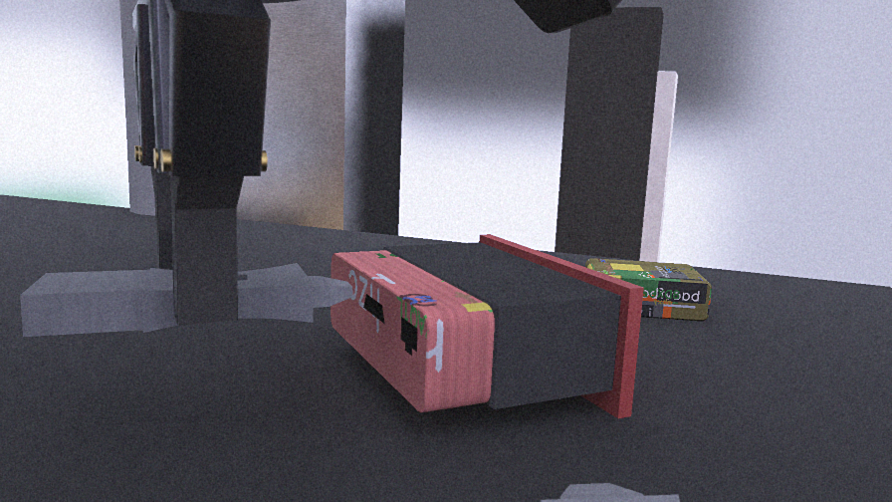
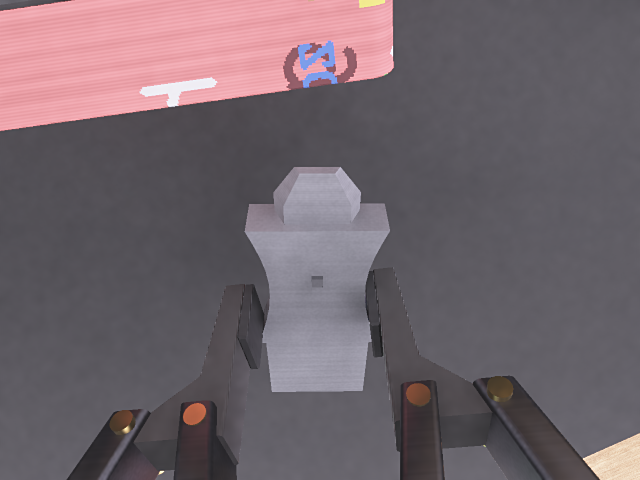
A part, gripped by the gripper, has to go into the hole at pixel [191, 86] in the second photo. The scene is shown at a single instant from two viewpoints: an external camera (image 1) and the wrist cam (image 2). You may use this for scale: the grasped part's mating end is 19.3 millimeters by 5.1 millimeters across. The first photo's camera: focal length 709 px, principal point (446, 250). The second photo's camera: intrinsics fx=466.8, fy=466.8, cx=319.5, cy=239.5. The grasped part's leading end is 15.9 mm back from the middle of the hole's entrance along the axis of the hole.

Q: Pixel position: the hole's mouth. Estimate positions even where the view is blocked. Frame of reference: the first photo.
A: (373, 307)
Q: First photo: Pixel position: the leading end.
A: (349, 288)
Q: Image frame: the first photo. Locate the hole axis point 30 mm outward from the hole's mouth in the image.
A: (278, 315)
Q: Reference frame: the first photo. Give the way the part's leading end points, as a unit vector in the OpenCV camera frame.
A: [0.95, -0.03, 0.32]
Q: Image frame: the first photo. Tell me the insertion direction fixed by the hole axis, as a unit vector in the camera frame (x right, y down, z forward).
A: [0.90, -0.05, 0.43]
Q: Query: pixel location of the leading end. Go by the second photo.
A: (317, 170)
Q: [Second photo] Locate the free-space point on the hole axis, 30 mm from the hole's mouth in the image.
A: (227, 203)
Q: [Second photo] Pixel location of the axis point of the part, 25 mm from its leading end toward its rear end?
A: (317, 258)
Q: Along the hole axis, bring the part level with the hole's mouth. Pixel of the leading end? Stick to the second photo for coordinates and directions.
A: (306, 97)
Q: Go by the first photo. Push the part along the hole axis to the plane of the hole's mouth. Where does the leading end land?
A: (403, 284)
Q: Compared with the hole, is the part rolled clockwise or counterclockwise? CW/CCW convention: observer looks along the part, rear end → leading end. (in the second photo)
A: Counterclockwise
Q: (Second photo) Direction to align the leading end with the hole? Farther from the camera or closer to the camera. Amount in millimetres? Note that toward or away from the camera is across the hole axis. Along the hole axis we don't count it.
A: 16.3 mm farther
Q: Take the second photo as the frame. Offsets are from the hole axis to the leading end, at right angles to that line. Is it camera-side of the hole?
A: Yes.
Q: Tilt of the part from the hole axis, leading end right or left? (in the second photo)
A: Right
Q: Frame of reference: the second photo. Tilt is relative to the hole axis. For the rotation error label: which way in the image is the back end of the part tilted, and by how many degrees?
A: Left, 7°
